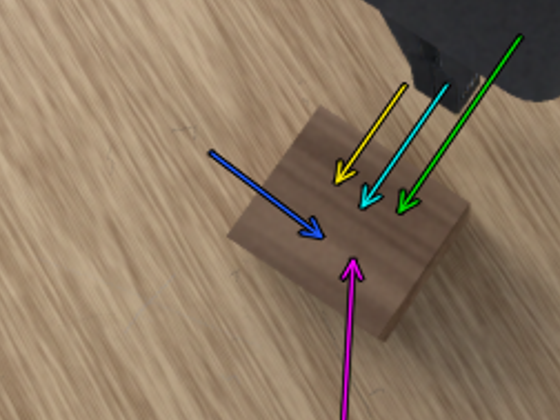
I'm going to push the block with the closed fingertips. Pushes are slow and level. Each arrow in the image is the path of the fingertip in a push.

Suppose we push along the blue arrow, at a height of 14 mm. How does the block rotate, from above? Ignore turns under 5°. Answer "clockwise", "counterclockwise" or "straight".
counterclockwise
